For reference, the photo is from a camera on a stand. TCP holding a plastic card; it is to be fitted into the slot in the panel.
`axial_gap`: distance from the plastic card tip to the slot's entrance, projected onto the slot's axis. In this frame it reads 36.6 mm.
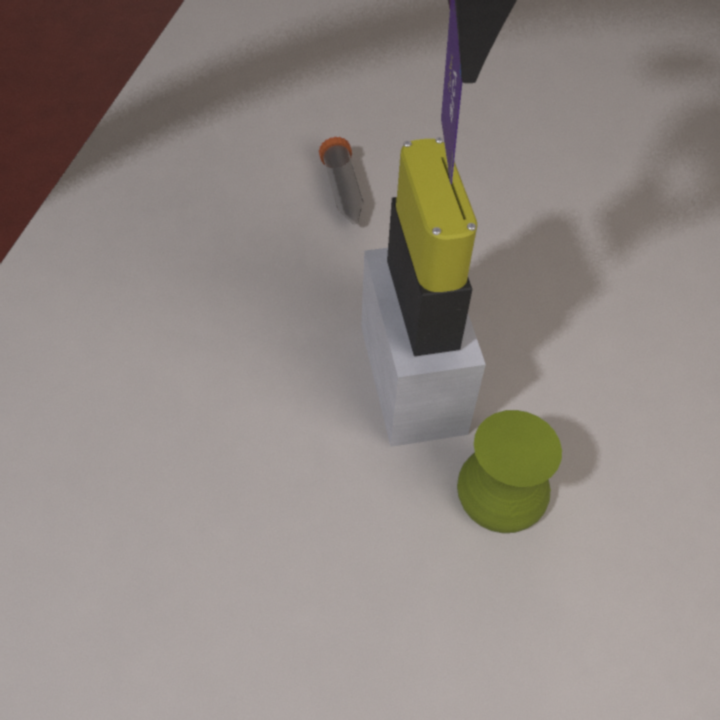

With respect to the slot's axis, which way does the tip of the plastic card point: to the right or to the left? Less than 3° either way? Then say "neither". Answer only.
neither

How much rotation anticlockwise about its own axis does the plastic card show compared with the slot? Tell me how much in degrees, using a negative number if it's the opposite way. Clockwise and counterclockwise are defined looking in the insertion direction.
-9

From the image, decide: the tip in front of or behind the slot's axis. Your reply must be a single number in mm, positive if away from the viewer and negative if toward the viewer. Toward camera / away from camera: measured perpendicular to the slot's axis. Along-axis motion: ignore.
-11.0

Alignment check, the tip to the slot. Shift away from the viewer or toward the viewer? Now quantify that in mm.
11.0 mm away

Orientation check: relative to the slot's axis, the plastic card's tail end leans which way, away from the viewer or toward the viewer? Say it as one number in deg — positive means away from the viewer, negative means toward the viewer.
-1
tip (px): (446, 150)
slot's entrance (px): (453, 187)
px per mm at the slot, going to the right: 1.7
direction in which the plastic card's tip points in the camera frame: [0.01, 0.58, 0.82]
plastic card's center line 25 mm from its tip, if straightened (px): (451, 113)
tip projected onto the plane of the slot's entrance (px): (439, 198)
